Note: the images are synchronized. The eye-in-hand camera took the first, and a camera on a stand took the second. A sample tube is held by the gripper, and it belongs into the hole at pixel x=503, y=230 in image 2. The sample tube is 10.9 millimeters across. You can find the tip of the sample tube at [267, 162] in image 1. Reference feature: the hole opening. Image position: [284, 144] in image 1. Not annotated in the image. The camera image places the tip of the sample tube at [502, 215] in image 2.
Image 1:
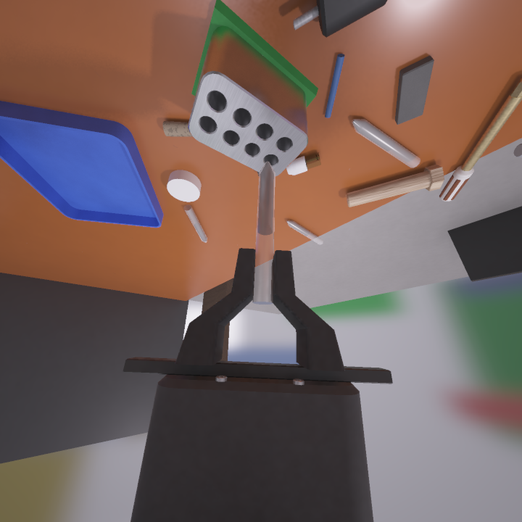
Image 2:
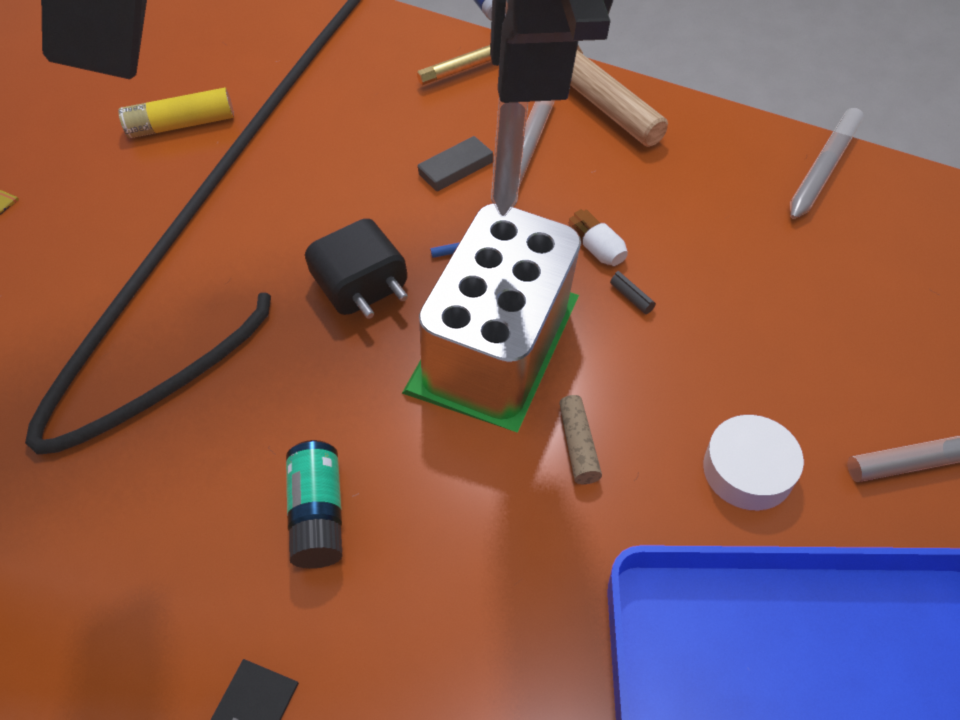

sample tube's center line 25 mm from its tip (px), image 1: [266, 192]
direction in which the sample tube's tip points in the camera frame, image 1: [0.04, -0.94, 0.34]
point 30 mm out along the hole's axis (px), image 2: [508, 181]
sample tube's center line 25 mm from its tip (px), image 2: [506, 170]
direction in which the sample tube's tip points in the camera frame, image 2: [-0.04, 0.56, 0.83]
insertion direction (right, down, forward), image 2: [-0.04, 0.55, 0.83]
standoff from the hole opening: 22.9 mm
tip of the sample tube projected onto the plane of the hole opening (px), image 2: [499, 251]
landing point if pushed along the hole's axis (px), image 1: [268, 139]

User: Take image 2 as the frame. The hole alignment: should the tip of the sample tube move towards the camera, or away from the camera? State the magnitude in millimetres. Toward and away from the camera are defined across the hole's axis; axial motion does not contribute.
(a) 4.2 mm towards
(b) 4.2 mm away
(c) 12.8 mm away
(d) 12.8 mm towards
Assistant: c

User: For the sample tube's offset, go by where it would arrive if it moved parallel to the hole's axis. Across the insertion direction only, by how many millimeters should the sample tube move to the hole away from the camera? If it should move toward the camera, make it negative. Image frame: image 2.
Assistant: +12.8 mm

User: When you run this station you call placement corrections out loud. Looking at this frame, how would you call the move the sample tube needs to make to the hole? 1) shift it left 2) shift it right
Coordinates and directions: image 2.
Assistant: 2

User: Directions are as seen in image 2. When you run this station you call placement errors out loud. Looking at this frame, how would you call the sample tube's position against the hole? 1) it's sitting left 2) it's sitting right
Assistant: 1

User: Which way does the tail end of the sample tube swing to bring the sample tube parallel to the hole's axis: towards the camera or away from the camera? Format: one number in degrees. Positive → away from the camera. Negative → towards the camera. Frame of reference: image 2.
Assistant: 0

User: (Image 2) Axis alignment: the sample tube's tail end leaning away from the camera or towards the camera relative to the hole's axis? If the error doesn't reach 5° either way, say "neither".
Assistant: neither
